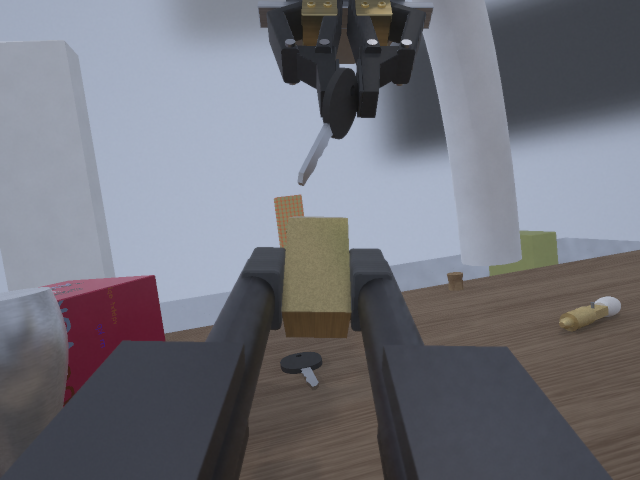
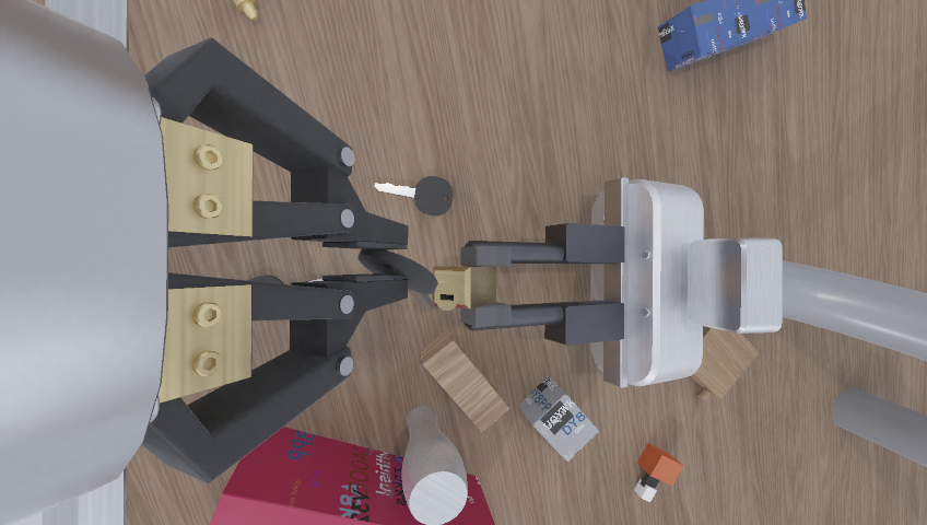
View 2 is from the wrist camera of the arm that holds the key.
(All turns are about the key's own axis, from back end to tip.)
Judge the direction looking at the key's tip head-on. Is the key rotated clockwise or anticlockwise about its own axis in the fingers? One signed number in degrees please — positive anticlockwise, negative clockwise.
+16.7
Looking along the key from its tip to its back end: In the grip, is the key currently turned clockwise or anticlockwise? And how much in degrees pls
16.7° anticlockwise
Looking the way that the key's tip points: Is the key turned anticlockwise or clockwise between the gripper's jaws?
clockwise
